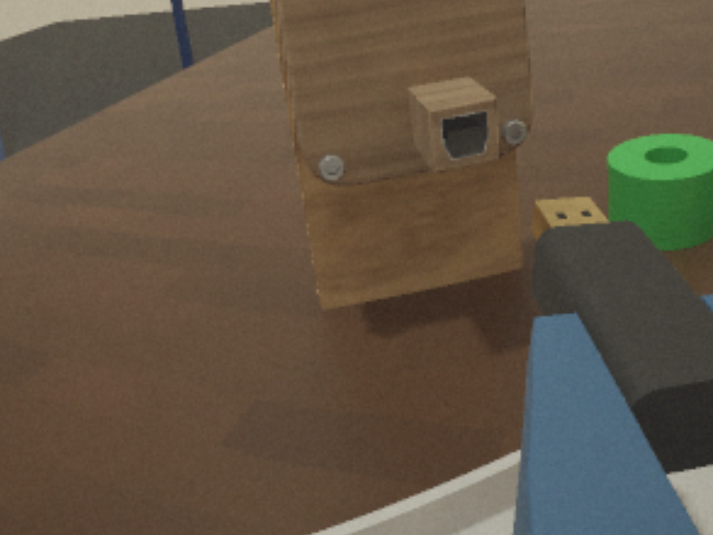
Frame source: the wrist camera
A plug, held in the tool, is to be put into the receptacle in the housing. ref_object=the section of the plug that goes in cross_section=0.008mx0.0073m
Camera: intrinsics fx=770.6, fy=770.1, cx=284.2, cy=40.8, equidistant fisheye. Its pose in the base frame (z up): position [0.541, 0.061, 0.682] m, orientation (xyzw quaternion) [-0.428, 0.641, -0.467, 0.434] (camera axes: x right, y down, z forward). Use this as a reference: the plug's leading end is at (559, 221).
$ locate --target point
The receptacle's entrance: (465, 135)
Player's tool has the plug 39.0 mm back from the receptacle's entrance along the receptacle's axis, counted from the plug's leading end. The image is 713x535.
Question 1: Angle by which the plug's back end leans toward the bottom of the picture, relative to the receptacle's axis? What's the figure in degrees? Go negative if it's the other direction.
1

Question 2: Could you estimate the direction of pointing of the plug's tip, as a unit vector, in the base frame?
[0.95, -0.30, 0.01]

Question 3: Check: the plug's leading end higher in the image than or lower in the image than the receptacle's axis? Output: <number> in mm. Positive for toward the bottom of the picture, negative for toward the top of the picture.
0.7

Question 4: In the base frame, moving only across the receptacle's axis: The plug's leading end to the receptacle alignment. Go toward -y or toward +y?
+y

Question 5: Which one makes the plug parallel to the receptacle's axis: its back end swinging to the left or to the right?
right

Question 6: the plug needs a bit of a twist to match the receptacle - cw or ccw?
ccw

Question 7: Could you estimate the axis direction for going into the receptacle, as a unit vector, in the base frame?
[0.98, -0.20, 0.00]
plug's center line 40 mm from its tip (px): (670, 392)
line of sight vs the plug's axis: 31 deg
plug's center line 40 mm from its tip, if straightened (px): (710, 377)
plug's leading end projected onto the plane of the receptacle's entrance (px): (476, 138)
